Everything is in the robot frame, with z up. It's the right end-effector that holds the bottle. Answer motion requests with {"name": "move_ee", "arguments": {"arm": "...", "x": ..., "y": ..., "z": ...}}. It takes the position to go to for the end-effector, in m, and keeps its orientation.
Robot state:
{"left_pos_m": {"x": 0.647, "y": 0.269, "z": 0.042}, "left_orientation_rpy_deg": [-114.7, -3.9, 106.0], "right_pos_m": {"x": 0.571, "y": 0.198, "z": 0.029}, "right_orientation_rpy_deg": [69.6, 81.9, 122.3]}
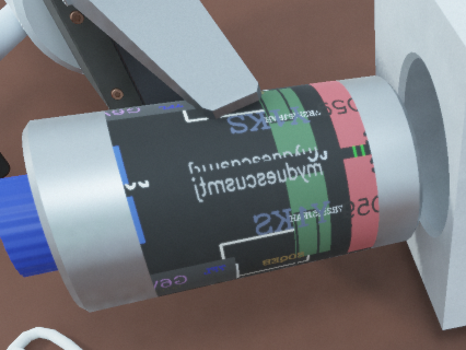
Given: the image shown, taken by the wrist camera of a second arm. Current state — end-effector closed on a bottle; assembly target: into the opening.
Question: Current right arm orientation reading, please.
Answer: [69.6, 81.9, 122.3]
